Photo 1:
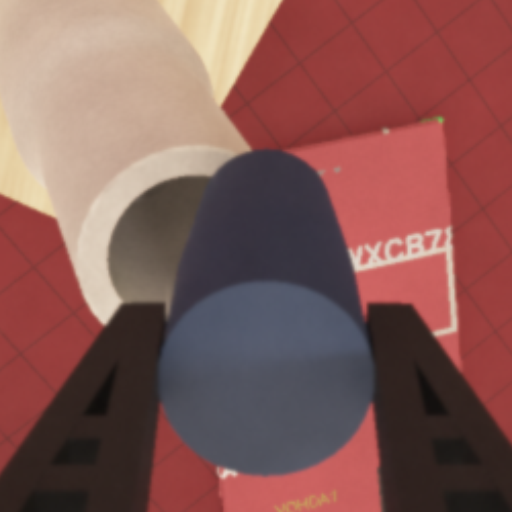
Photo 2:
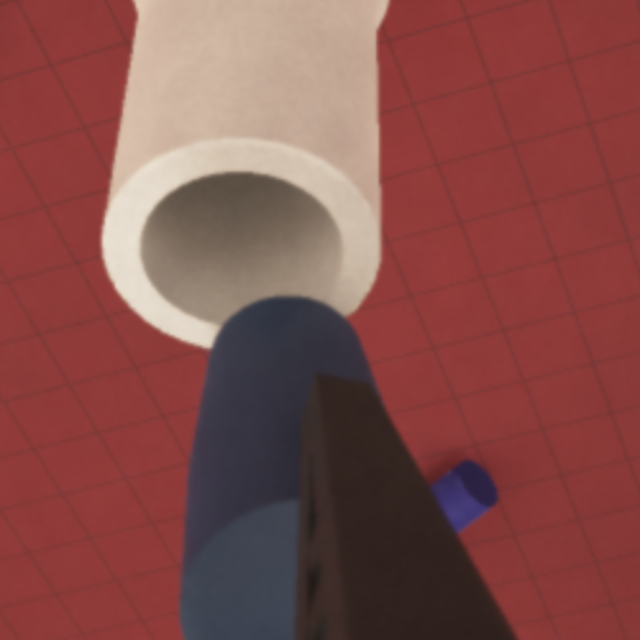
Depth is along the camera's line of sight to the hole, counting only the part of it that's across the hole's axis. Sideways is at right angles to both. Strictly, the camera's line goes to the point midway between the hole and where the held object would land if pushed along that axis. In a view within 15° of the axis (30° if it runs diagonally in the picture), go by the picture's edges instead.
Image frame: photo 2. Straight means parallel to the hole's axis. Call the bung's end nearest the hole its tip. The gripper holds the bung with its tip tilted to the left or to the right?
The tip is tilted to the left.
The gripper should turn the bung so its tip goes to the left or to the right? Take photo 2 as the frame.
So the tip goes to the right.
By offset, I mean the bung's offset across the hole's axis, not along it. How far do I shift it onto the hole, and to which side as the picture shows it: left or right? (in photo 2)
4.8 mm to the left
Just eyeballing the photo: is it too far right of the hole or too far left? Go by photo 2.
It's too far right.
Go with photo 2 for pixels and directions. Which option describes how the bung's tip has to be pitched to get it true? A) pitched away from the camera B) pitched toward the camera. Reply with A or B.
B
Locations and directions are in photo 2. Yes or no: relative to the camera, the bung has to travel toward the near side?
Yes
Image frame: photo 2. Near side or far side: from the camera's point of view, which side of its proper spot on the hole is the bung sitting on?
Far side
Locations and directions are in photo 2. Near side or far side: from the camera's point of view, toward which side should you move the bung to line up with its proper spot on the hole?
Near side
